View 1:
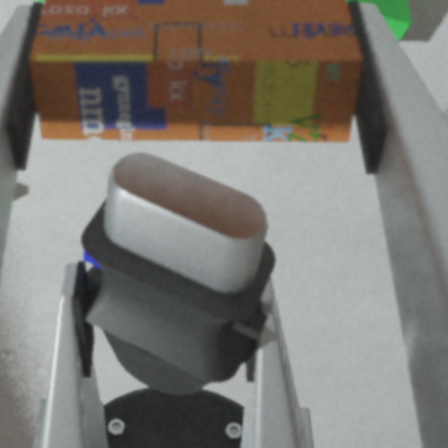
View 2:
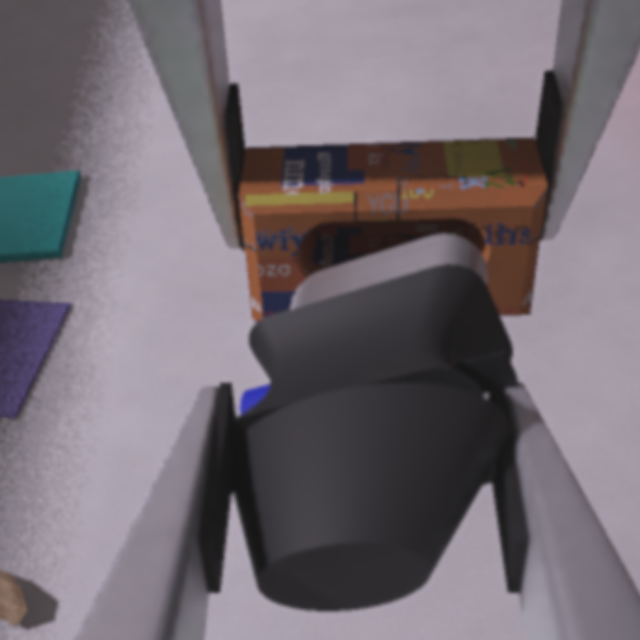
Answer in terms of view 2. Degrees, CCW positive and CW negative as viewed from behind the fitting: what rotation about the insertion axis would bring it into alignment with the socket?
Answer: -23°
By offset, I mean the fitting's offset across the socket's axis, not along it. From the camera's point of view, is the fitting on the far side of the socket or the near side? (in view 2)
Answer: The near side
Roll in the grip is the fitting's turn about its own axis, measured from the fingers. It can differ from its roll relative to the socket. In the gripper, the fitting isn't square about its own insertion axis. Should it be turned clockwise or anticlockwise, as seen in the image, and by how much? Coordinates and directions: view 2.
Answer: clockwise, 23°
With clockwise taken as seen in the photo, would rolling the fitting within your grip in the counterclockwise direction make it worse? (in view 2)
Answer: Yes
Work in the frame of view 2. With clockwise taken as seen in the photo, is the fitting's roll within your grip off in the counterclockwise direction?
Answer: Yes
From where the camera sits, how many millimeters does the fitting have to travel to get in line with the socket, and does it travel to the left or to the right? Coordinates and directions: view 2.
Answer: 0.8 mm, to the right
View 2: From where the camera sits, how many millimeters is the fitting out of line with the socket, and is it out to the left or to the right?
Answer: 0.8 mm, to the left
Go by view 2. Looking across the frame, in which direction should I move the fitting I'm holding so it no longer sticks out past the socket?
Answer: To the right.
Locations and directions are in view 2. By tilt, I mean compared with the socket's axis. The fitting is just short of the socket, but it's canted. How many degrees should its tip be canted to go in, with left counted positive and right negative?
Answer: +7°
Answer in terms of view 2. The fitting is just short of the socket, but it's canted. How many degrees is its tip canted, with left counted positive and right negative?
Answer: -7°
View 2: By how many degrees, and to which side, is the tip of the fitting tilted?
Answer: 7° to the right
